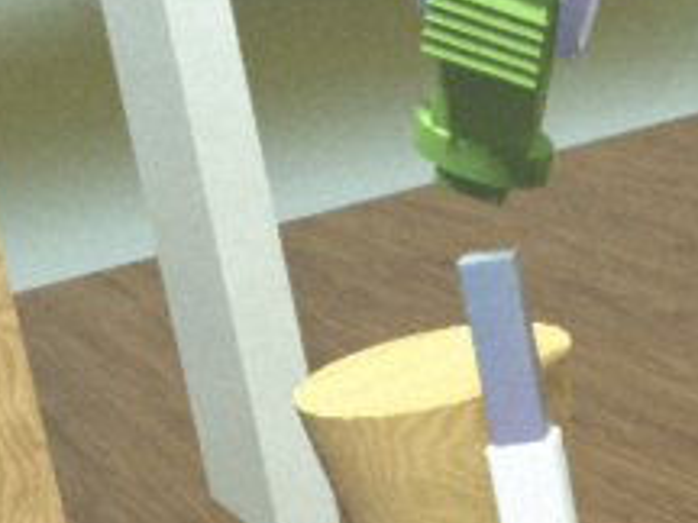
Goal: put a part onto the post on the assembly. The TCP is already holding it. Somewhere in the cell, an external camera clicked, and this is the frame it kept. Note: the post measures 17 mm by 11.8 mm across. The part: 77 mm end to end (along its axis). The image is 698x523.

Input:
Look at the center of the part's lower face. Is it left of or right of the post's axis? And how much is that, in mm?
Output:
right, 1 mm
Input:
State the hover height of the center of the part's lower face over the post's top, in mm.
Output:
24 mm
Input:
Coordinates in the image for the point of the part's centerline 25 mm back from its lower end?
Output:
(487, 114)
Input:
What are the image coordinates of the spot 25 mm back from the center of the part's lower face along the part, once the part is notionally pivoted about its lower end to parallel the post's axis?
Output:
(461, 97)
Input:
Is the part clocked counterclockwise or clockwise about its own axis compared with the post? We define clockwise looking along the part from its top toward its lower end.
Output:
clockwise
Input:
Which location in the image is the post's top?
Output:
(487, 255)
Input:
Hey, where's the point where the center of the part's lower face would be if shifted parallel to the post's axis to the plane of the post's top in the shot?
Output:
(492, 258)
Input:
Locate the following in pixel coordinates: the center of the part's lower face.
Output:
(476, 180)
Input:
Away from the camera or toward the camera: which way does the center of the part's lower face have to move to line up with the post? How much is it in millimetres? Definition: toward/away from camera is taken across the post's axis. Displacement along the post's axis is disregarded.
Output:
Unclear from this view: probably between 1 mm toward and 17 mm away. A closer look or another angle would help.
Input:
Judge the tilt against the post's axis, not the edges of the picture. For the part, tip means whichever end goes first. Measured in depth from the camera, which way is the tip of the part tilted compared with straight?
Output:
Away from the camera
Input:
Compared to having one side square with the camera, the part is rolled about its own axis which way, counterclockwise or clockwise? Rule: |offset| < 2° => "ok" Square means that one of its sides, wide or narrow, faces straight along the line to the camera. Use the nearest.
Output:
clockwise
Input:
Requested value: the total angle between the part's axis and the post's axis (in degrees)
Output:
33.9°
